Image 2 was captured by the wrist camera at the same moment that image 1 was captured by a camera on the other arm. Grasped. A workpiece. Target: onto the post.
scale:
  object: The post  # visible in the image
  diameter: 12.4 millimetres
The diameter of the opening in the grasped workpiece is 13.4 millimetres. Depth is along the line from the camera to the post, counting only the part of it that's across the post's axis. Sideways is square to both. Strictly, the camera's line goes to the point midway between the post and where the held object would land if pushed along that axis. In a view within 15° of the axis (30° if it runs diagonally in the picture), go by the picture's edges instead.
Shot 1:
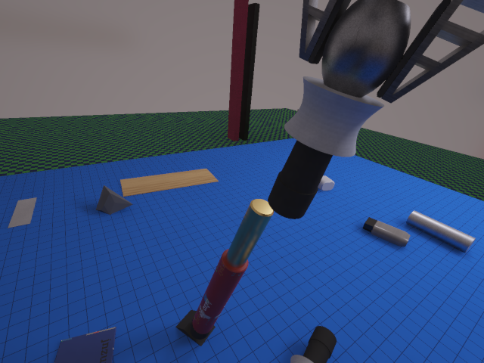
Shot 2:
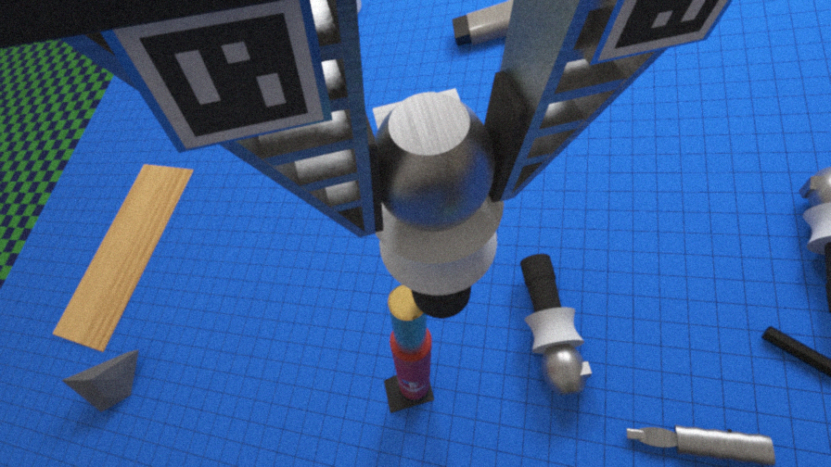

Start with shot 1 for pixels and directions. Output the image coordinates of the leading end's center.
(286, 205)
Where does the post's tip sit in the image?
(262, 206)
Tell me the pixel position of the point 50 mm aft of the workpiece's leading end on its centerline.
(342, 90)
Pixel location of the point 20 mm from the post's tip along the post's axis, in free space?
(279, 173)
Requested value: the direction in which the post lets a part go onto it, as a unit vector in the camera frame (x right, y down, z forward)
[-0.32, 0.76, 0.57]
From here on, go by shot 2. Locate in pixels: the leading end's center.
(441, 290)
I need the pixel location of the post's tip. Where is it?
(407, 300)
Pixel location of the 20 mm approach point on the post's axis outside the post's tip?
(405, 274)
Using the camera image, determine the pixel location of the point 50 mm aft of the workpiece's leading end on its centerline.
(434, 201)
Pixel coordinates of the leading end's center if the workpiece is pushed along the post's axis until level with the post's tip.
(440, 302)
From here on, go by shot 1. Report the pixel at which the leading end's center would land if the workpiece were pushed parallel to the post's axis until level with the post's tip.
(277, 220)
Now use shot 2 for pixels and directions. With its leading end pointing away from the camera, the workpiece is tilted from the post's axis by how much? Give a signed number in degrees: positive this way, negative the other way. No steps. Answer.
+1
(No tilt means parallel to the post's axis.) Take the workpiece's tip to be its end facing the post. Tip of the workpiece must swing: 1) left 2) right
1
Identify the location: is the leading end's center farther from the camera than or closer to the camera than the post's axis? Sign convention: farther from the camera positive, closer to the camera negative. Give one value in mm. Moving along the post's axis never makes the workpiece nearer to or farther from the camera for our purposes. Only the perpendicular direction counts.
-0.4
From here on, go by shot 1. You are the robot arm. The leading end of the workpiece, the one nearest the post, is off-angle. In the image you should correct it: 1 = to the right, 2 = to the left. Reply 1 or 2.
2
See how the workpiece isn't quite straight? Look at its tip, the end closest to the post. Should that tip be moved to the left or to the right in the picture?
Left
